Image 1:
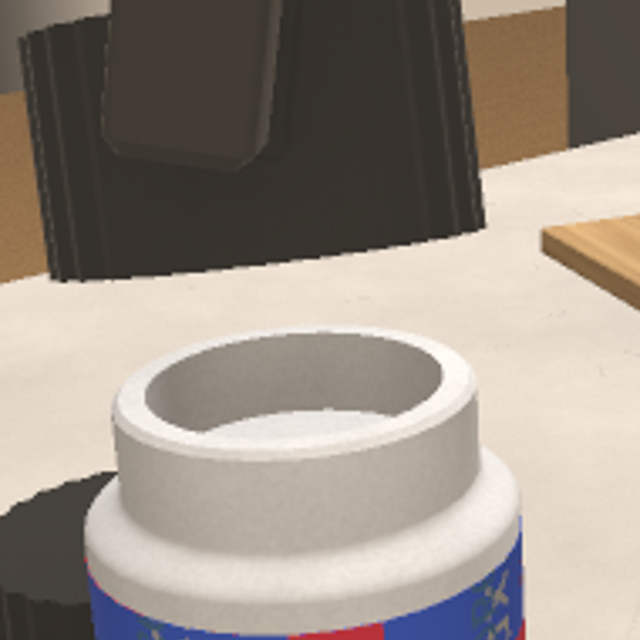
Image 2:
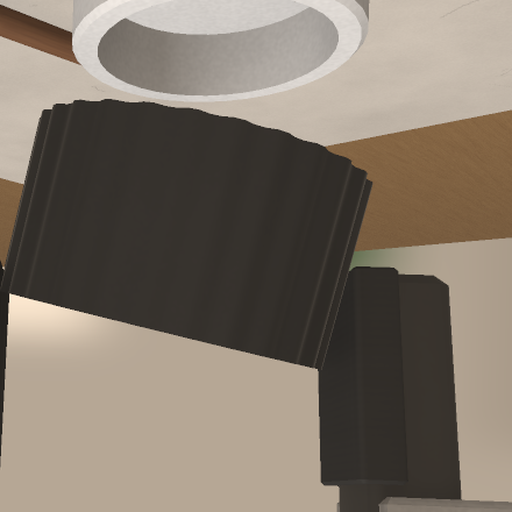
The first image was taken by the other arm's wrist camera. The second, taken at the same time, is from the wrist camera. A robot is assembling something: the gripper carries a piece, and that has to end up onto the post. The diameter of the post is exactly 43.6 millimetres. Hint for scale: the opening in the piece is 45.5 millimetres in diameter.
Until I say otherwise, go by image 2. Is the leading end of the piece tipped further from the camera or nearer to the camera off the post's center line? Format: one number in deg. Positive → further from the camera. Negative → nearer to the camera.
-3

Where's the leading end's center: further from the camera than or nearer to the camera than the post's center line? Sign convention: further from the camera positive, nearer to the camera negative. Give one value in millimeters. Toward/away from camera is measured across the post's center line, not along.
+2

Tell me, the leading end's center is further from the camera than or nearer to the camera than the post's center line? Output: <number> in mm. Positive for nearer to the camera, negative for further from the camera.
-2

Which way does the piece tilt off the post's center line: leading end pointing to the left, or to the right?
Right

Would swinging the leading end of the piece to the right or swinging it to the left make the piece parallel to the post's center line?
Left
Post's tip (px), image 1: [294, 380]
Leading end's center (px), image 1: [271, 252]
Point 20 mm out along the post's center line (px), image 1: [282, 219]
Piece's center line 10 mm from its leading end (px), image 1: [260, 167]
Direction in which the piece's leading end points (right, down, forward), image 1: [0.11, 0.99, 0.07]
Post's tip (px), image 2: [213, 52]
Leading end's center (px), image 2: [199, 158]
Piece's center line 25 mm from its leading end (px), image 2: [159, 314]
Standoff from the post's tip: 16 mm
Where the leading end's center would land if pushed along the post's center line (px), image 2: [202, 57]
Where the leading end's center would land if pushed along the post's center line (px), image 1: [280, 377]
